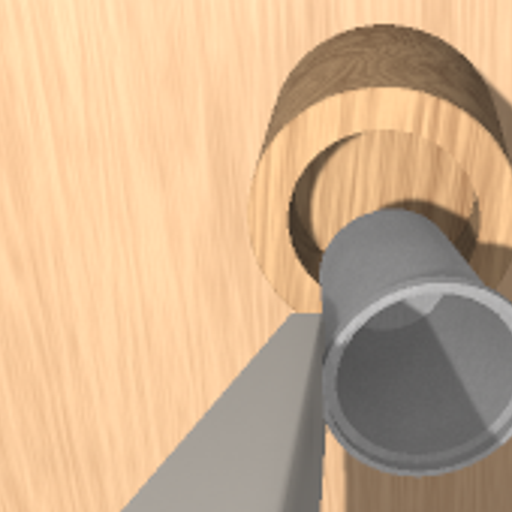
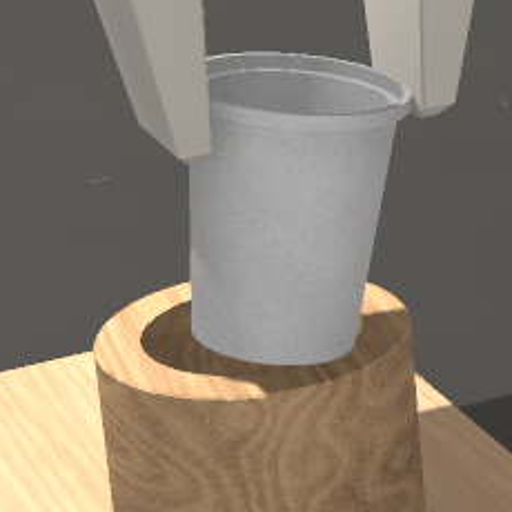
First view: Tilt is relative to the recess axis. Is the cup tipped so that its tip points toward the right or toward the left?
Its tip points toward the left.
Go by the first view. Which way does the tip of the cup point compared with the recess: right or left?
Left
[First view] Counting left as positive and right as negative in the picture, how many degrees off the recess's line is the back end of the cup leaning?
-10°
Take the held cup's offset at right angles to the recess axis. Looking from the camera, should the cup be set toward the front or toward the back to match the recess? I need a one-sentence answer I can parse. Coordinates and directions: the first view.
It should be set toward the front.
